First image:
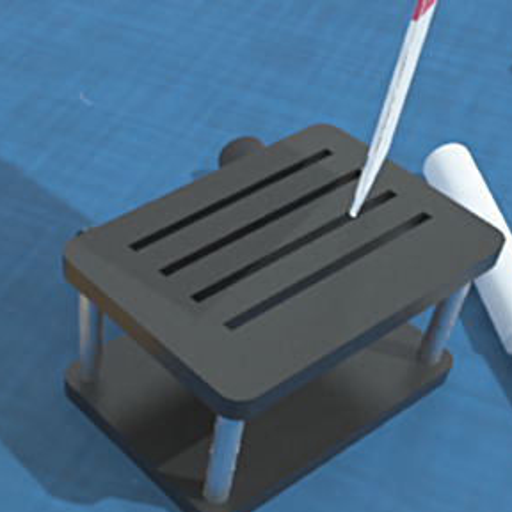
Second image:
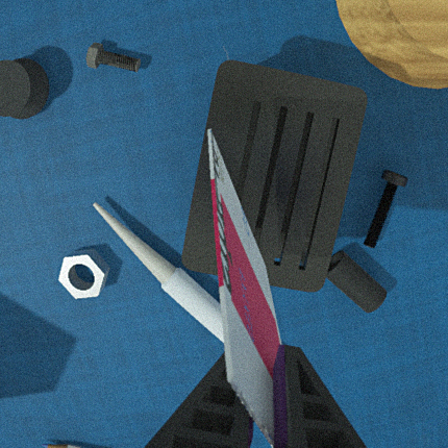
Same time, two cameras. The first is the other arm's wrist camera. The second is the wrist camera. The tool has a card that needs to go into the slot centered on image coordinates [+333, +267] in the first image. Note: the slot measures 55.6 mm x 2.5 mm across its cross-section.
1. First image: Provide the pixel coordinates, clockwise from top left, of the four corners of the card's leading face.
[381, 153], [385, 154], [356, 214], [350, 213]
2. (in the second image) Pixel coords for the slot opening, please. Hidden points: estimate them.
[241, 180]
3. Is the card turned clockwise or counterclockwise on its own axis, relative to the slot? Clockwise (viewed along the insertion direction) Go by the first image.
counterclockwise
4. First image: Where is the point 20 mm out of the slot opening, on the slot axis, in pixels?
[357, 179]
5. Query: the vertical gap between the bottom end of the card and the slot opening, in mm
17.8
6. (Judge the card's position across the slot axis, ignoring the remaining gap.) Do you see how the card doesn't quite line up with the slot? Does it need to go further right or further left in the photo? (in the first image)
It needs to go further left.
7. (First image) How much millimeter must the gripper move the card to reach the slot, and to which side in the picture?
2.3 mm to the left
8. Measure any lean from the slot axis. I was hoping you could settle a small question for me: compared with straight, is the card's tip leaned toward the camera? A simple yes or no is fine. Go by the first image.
Yes
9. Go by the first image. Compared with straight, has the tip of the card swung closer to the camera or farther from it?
closer
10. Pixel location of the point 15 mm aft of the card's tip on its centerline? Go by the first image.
[398, 94]
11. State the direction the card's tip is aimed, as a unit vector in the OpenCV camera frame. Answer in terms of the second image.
[-0.14, -0.47, 0.87]
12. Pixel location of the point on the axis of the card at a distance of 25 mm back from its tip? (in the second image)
[246, 253]
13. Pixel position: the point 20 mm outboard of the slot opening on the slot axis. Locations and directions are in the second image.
[240, 191]
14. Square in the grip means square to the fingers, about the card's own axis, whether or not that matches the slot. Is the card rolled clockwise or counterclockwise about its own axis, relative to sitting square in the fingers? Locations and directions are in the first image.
counterclockwise
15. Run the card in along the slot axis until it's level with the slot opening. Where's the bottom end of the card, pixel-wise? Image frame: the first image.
[348, 258]
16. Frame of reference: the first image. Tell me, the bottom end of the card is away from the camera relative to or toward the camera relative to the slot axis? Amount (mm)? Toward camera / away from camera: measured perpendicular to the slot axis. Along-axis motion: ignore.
3.8 mm away
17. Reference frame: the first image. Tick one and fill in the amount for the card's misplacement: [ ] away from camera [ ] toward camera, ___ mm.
Away from camera, 3.8 mm
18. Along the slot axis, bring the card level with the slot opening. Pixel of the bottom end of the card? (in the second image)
[239, 192]
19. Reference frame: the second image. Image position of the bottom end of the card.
[238, 203]
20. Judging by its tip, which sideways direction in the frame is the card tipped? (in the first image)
Left
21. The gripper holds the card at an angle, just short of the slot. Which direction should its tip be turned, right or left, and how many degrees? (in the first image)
Right, 2.3 degrees
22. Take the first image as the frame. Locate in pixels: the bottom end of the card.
[370, 180]
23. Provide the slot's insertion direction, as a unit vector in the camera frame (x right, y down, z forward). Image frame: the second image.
[-0.04, -0.14, 0.99]
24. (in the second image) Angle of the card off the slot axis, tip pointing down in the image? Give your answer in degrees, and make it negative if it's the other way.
-20.5
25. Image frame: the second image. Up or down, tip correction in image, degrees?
Down 20.5°
